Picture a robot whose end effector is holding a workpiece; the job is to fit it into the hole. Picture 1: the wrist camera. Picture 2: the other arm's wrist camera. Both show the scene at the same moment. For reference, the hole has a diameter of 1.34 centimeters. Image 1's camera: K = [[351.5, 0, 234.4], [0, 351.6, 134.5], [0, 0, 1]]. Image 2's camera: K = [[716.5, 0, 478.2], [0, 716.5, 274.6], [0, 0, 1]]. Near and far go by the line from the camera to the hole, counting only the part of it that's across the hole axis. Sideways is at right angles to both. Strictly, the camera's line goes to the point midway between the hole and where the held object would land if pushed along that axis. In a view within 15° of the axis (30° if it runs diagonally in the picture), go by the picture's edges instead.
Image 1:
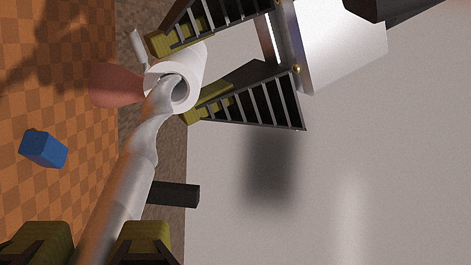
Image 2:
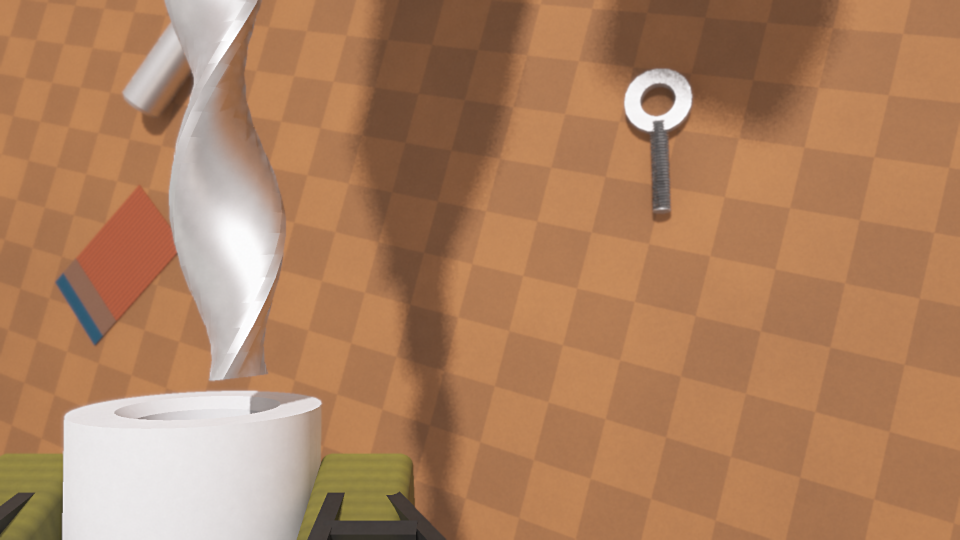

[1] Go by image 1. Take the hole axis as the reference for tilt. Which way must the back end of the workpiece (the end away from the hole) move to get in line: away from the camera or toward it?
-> Toward it

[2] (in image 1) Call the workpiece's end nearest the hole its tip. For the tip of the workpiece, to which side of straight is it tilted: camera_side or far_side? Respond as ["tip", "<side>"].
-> ["tip", "camera_side"]

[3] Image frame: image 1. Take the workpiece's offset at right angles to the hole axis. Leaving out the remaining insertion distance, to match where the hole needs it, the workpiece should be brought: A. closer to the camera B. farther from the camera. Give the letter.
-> B

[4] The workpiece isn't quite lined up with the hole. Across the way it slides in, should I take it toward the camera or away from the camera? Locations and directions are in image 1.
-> away

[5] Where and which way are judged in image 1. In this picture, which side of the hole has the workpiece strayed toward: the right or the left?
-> It has strayed toward the left.

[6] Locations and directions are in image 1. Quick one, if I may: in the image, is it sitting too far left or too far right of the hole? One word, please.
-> left

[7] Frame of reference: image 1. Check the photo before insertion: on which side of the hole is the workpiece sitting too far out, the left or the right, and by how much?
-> The left, 2.1 mm
